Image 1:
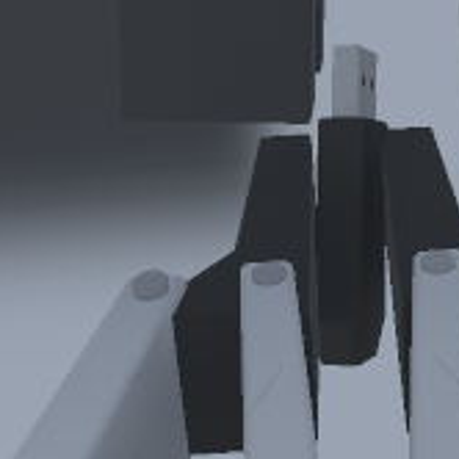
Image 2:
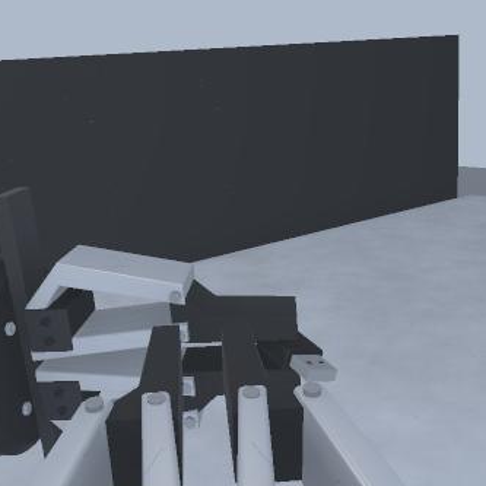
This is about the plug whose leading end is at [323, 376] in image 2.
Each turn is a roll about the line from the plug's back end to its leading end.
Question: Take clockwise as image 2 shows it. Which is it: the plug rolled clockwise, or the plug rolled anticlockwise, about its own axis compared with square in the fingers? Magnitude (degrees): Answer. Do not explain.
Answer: Clockwise, 17 deg
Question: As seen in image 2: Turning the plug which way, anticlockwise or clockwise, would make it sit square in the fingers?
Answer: Anticlockwise
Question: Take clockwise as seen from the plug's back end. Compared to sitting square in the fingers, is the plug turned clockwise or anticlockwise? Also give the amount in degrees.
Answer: Anticlockwise, 17 deg
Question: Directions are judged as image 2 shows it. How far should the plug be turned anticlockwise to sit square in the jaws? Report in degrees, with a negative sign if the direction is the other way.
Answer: 17
